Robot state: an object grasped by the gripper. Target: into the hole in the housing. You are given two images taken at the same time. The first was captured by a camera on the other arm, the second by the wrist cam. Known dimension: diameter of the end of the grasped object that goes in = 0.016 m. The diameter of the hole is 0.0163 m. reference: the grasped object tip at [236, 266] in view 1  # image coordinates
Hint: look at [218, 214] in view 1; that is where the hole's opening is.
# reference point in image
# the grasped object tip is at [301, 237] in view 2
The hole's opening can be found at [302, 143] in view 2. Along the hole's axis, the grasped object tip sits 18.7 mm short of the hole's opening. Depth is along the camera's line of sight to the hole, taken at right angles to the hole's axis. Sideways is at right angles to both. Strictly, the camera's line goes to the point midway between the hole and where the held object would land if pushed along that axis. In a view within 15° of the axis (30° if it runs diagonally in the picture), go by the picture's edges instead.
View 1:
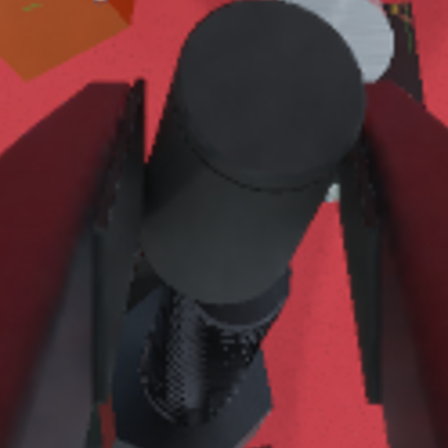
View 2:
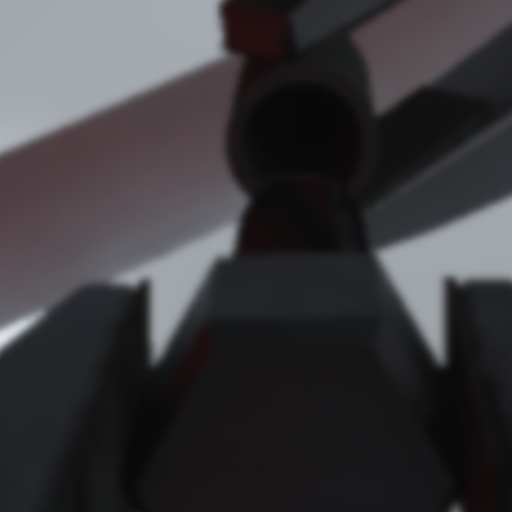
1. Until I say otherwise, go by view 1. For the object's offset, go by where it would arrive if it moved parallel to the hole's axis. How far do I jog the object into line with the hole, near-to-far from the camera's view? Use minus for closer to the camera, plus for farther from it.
-3.5 mm
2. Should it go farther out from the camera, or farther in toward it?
Farther in toward the camera, 3.5 mm.
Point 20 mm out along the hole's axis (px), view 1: [192, 277]
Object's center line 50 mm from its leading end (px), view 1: [179, 388]
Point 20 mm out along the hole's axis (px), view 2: [301, 190]
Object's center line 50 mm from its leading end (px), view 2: [296, 444]
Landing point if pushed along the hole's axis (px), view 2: [302, 188]
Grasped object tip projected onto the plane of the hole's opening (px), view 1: [263, 207]
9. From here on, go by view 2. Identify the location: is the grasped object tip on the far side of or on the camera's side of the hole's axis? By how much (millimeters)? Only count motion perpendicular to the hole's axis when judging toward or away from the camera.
Far side, 5.9 mm
